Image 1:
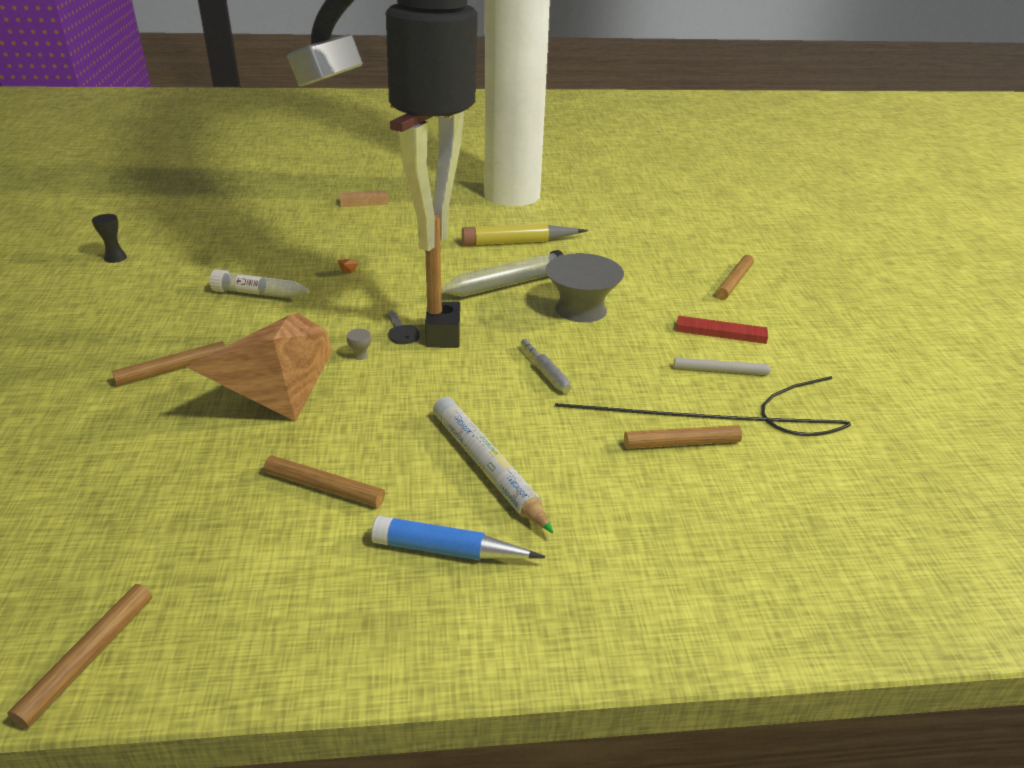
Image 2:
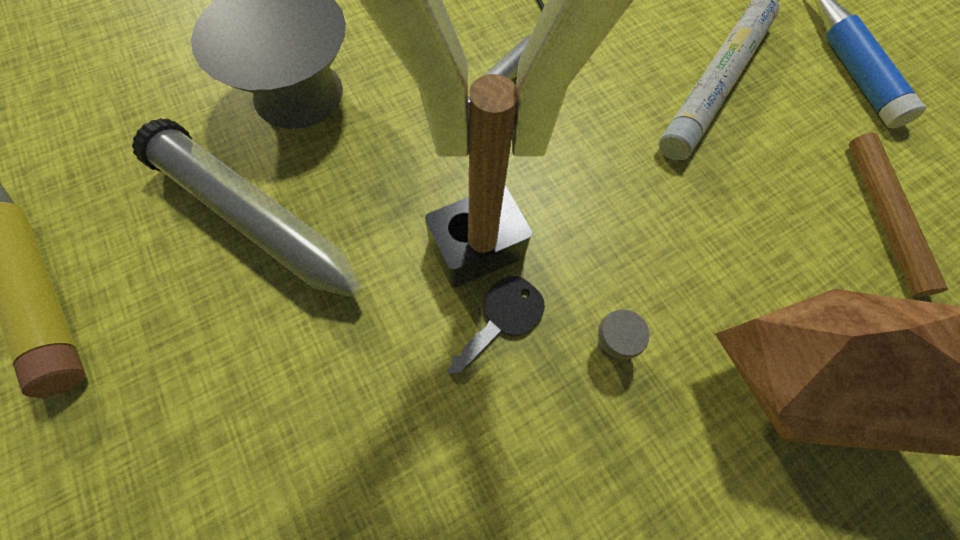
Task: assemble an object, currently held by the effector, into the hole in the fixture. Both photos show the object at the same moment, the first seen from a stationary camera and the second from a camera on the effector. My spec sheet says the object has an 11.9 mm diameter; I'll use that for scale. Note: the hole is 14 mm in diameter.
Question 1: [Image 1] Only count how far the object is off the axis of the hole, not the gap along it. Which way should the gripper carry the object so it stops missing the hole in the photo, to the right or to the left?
It should carry it to the right.
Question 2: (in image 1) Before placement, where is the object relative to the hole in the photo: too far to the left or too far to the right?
It's too far to the left.
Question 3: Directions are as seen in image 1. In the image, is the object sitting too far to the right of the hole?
No
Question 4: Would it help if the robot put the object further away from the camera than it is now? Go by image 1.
Yes
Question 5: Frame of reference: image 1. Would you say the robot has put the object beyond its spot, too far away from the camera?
No
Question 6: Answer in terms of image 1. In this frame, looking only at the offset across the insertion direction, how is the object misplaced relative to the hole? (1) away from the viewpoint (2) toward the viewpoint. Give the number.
2
